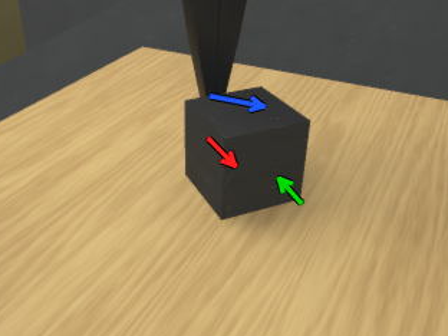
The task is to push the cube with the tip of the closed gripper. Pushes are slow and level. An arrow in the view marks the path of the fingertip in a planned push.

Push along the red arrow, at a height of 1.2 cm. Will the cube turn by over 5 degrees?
No
